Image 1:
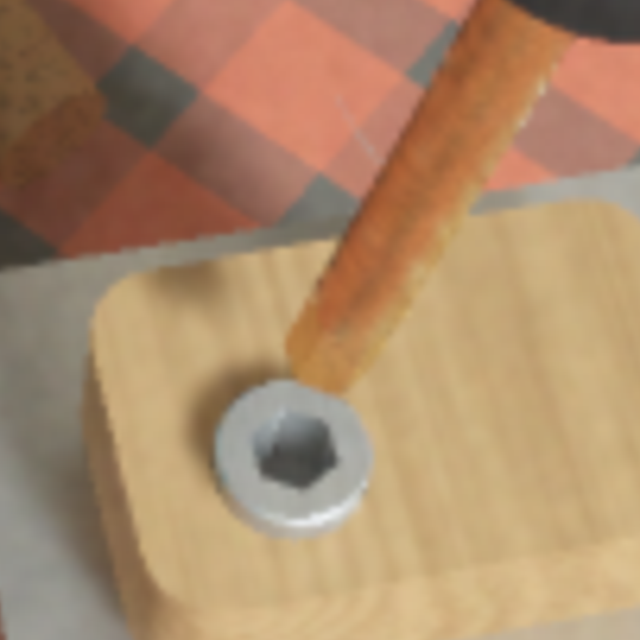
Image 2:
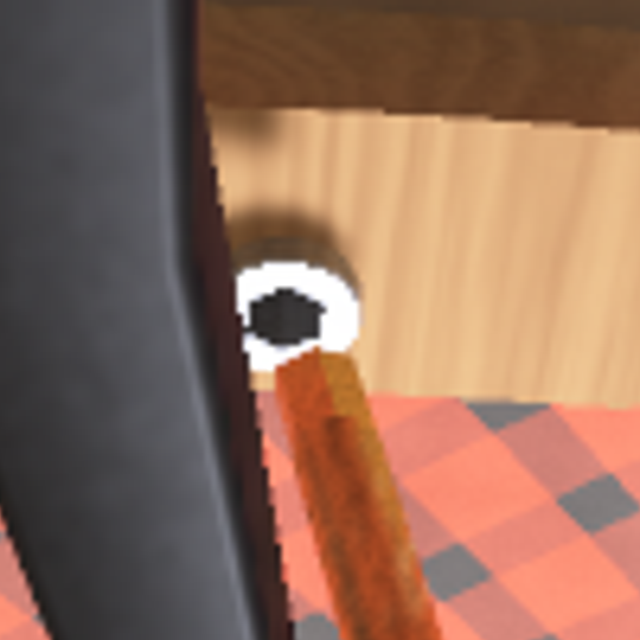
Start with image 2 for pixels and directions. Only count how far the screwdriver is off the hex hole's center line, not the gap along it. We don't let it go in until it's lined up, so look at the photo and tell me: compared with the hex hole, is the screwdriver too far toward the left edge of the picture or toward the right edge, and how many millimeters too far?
Toward the right edge, 2 mm
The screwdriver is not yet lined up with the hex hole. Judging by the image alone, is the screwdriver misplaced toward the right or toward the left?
Toward the right
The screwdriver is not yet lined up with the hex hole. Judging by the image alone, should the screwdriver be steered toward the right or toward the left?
Toward the left
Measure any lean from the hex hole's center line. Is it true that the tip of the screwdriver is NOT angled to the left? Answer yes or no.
no
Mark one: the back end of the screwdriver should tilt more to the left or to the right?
left
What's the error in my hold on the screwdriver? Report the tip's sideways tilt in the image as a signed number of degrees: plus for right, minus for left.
-10°
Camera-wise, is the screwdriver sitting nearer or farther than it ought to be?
nearer
